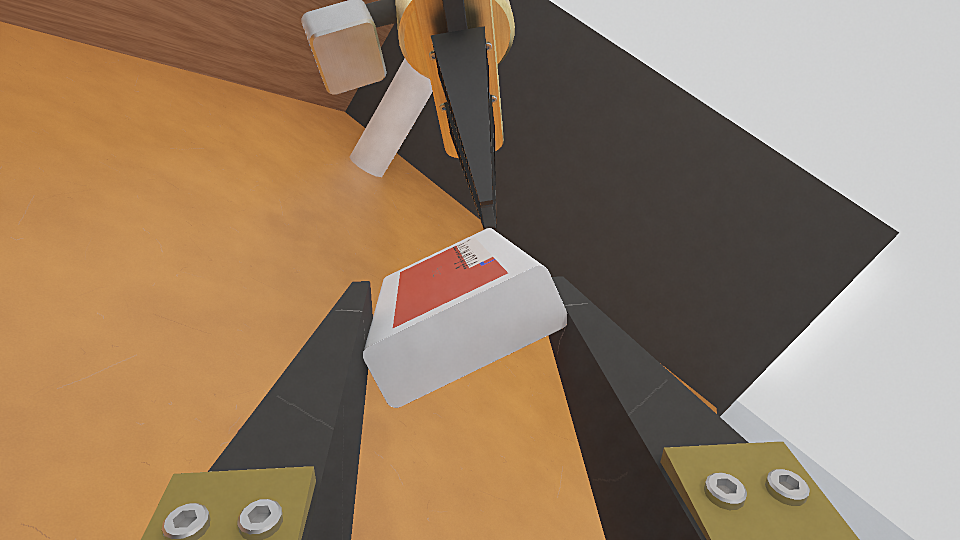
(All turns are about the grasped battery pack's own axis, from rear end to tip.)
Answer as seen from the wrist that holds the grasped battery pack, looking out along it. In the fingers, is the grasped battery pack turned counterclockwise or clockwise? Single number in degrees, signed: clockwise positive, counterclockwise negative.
-25
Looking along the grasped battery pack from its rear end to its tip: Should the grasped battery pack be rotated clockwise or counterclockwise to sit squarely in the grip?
clockwise
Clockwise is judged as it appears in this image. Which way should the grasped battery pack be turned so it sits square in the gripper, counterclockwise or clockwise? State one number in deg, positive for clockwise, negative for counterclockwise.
25
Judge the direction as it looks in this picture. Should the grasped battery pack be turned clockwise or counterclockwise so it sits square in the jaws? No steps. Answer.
clockwise
